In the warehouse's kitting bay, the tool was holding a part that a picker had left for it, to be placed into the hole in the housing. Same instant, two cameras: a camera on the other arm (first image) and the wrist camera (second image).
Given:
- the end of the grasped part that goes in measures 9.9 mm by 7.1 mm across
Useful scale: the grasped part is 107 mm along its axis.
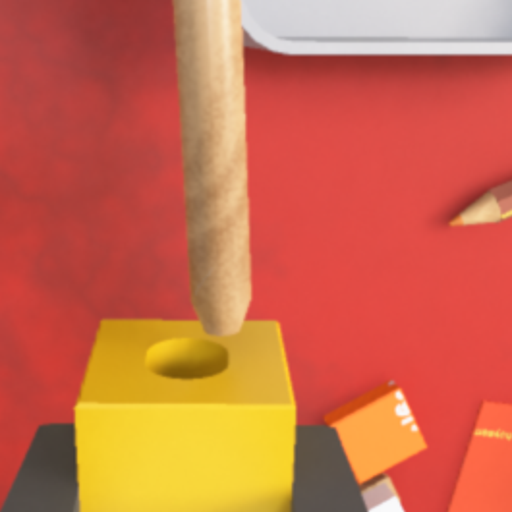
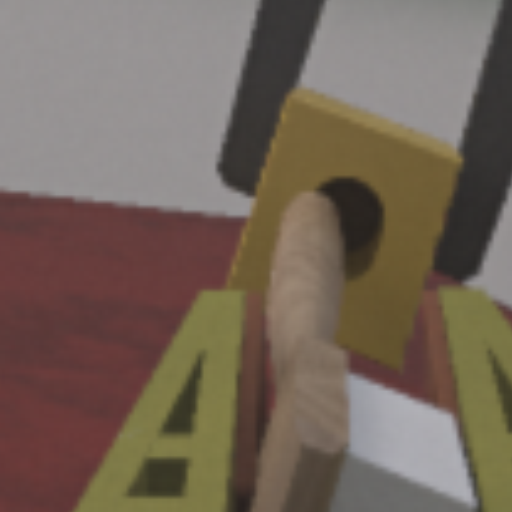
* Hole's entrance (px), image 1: (187, 357)
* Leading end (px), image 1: (222, 327)
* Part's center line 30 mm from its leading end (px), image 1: (209, 63)
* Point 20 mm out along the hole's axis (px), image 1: (187, 191)
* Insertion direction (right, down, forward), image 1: [0.00, 0.92, 0.40]
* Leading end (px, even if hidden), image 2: (308, 228)
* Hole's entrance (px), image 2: (342, 229)
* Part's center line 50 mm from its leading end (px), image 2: (304, 319)
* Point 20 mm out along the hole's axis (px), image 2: (338, 246)
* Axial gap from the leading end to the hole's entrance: 3.4 mm
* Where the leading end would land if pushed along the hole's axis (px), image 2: (309, 225)
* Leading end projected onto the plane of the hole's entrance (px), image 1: (221, 354)
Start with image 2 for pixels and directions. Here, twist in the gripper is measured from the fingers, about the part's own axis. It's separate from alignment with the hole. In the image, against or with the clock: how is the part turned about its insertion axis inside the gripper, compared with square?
with the clock
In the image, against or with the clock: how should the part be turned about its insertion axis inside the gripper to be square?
against the clock
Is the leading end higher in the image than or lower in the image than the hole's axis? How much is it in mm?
Higher, 0.3 mm
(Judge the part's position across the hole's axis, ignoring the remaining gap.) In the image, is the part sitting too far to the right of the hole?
No
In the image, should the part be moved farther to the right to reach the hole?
Yes
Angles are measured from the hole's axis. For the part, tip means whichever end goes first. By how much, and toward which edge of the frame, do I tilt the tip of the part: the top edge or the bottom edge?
4° toward the bottom edge
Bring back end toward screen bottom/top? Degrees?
Toward screen top, 4°
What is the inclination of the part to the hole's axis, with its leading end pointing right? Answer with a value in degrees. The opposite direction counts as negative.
-2
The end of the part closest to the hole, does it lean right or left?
It leans left.
